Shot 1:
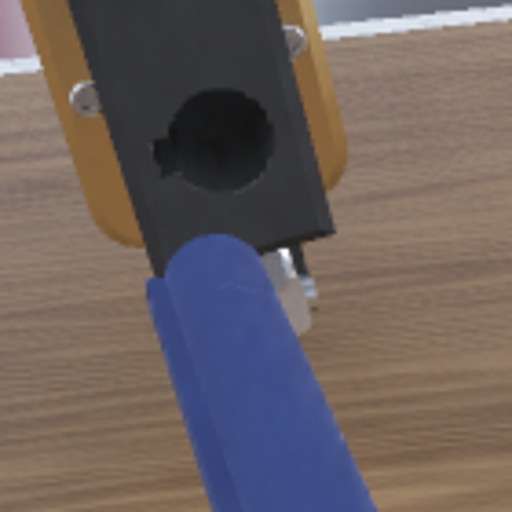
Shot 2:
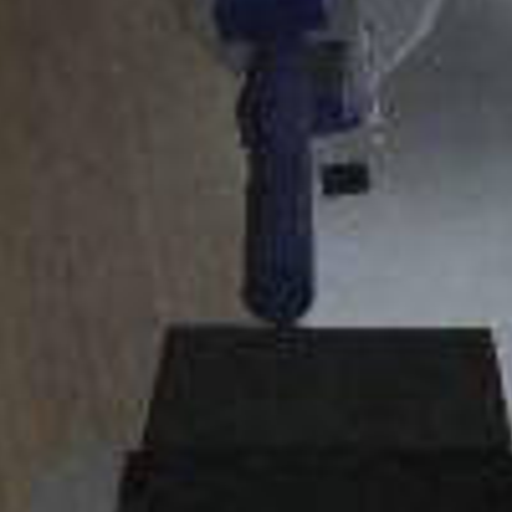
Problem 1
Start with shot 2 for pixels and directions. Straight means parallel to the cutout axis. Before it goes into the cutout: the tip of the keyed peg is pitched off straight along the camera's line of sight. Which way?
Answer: Away from the lens
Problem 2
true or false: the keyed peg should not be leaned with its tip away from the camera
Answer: true
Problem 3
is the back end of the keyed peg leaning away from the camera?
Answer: no
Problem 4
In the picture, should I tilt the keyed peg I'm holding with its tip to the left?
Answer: Yes
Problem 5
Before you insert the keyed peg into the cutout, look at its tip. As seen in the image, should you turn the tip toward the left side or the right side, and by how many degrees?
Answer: The left side, 2 degrees
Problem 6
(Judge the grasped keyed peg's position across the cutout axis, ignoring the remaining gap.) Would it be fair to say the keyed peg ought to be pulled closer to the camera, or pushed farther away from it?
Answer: pulled
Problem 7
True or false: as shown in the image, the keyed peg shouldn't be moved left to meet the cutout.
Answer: True
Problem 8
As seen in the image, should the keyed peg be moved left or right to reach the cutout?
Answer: Right
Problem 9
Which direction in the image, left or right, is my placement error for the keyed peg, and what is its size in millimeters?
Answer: Left, 3 mm
